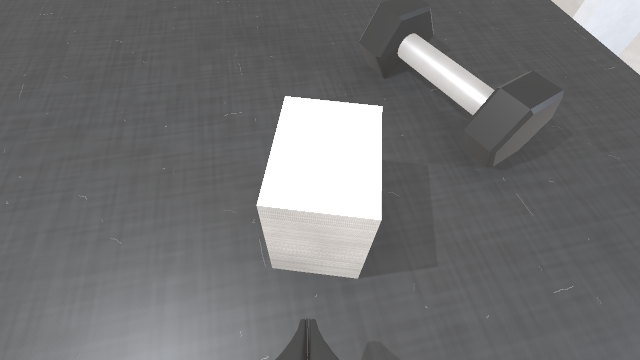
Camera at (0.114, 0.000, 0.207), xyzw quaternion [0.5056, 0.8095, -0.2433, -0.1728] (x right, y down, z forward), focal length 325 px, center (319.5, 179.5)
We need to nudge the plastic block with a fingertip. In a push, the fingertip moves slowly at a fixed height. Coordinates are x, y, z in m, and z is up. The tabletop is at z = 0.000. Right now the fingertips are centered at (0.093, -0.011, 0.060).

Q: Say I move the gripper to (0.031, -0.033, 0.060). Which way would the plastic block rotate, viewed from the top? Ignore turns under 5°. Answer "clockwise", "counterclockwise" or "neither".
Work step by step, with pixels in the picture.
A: The push goes from (307, 336) to (322, 200).
In the picture, it goes mostly up.
The center of mass is at (323, 192). Projected to the push's height, it's at (325, 173).
The push's line passes through the center of mass.
Pushing up, through the center of mass, slides it with almost no turn.
Answer: neither

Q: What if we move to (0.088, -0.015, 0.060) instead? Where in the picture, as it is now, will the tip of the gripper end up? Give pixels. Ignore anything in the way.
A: (304, 320)
